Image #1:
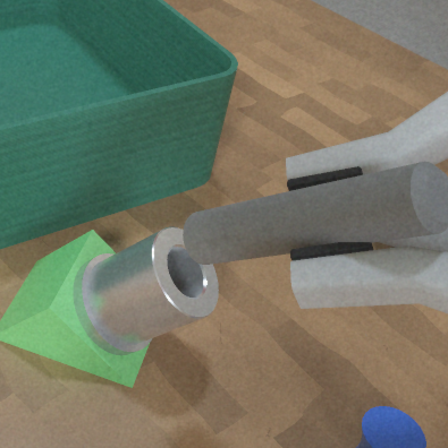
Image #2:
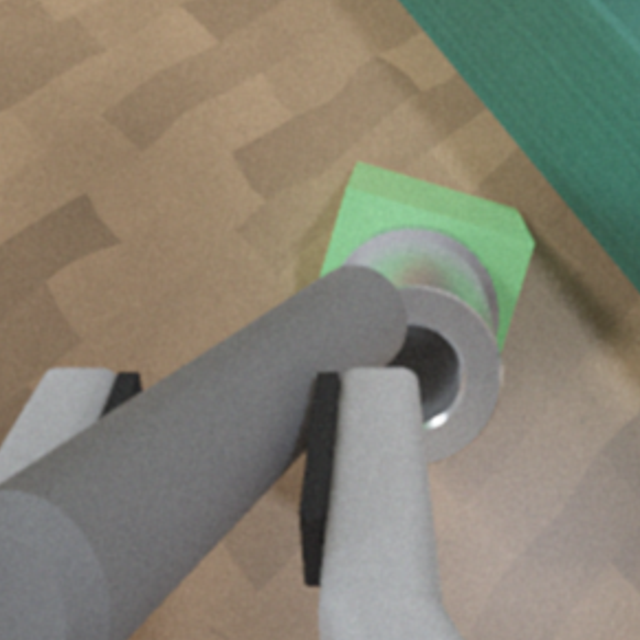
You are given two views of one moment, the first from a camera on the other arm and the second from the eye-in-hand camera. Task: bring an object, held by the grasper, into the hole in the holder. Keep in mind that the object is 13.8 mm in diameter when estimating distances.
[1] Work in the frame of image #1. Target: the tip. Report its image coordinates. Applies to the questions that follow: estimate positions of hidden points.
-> (198, 238)
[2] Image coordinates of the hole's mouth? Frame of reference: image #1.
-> (187, 271)
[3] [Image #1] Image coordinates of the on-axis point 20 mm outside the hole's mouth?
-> (242, 246)
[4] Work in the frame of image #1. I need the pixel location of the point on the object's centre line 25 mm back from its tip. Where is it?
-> (273, 225)
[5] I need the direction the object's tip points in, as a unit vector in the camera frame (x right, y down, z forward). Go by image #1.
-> [-0.57, 0.17, 0.80]
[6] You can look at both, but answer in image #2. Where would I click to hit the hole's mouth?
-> (411, 376)
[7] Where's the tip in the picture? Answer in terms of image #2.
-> (362, 313)
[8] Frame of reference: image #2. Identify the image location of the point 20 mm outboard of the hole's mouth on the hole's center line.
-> (410, 437)
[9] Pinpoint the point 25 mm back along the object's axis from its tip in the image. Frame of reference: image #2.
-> (278, 382)
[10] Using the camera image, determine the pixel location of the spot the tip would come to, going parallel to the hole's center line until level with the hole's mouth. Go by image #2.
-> (369, 272)
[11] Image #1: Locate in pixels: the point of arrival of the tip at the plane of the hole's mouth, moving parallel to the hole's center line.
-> (146, 264)
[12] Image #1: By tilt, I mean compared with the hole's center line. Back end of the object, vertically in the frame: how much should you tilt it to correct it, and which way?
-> 11°, up
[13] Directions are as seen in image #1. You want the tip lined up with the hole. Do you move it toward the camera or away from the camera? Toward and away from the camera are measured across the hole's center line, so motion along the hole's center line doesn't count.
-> Away
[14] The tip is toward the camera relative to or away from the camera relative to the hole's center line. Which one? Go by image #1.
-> Toward
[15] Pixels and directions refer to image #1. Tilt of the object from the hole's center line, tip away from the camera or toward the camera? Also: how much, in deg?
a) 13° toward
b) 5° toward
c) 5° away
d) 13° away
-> d
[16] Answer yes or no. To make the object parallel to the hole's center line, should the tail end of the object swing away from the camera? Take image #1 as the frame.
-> Yes
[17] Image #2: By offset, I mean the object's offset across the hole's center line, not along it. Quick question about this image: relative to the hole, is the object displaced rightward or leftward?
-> It's displaced leftward.
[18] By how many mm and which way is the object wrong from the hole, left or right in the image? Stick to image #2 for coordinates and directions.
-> 8 mm left
